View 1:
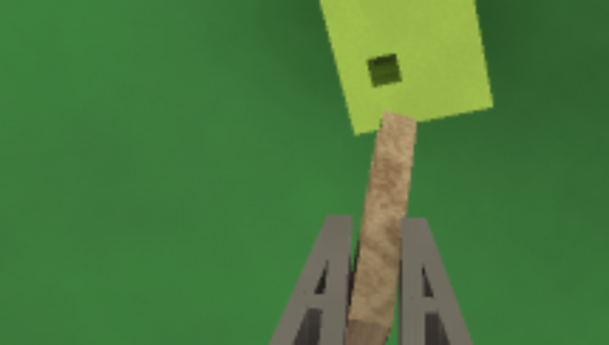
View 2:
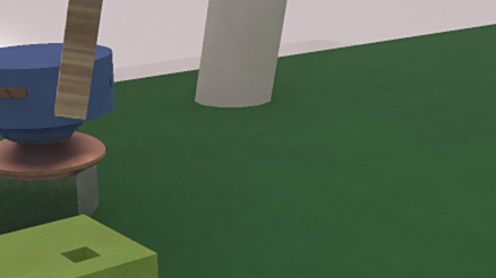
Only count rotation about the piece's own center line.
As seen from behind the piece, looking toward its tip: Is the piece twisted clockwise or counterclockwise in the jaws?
clockwise
